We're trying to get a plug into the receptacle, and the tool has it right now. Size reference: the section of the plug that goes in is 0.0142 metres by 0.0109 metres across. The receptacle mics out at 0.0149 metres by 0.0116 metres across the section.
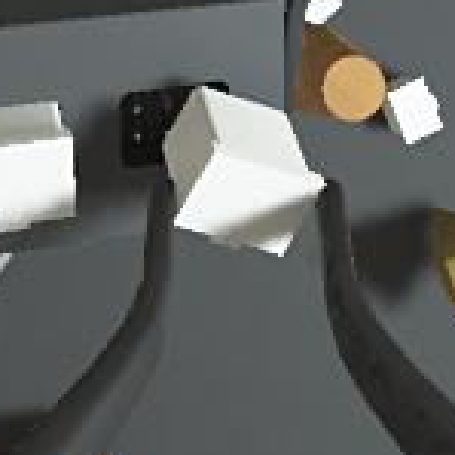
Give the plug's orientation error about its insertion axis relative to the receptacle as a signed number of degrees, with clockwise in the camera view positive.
27°

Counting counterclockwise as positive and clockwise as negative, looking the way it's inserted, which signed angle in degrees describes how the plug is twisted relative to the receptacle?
-27°

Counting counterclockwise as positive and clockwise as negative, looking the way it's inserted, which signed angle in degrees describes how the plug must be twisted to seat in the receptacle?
27°

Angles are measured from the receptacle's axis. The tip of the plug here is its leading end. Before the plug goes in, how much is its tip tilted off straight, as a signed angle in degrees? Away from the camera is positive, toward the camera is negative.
-5°

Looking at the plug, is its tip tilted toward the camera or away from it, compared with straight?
toward

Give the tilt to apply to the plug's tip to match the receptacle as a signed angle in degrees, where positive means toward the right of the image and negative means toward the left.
-3°

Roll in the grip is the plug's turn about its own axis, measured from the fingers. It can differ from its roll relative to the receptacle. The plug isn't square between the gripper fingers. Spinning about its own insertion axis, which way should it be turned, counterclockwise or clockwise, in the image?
counterclockwise

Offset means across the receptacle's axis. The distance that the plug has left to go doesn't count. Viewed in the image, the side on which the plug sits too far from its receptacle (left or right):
Right

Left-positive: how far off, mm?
-5.8 mm

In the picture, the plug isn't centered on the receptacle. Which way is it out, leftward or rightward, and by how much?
Rightward, 5.8 mm
